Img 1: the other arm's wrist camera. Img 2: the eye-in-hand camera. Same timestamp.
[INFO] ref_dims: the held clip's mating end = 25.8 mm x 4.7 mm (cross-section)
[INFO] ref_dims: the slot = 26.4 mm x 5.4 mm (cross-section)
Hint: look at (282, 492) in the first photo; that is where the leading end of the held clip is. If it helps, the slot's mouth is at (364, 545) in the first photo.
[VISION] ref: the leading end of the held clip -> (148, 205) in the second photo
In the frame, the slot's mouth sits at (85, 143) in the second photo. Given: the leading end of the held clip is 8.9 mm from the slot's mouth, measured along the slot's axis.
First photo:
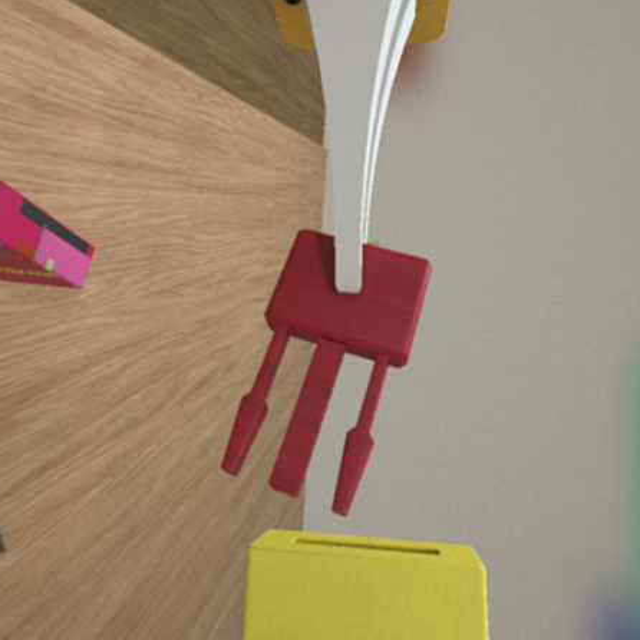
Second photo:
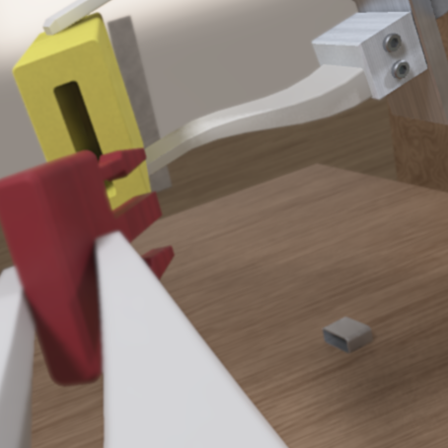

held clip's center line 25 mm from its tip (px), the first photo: (326, 361)
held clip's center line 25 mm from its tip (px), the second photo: (108, 235)

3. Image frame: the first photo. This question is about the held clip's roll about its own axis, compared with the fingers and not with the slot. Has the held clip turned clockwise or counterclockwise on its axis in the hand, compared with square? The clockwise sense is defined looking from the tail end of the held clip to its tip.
clockwise
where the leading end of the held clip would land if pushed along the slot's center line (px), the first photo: (279, 549)

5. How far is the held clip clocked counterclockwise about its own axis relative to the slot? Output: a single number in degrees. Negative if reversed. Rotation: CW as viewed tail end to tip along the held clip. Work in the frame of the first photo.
0.6

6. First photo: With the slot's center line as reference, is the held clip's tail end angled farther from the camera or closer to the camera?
farther

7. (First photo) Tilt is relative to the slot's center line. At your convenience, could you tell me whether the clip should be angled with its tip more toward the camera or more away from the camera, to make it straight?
Away

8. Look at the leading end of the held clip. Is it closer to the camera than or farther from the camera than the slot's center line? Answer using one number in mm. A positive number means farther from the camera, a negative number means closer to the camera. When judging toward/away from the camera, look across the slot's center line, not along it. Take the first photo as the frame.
-8
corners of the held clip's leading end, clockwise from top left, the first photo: (219, 467), (346, 514), (346, 517), (225, 472)
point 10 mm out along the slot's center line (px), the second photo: (83, 157)
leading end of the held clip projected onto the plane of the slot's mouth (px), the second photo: (146, 189)
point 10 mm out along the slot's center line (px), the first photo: (365, 485)

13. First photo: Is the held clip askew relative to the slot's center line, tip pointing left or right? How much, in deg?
16.0° left
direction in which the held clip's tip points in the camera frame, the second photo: [0.39, -0.25, 0.89]

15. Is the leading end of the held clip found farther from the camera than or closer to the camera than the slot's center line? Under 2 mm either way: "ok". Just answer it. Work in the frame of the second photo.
farther

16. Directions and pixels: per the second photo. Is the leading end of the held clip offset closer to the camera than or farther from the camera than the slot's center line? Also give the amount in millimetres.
11 mm farther
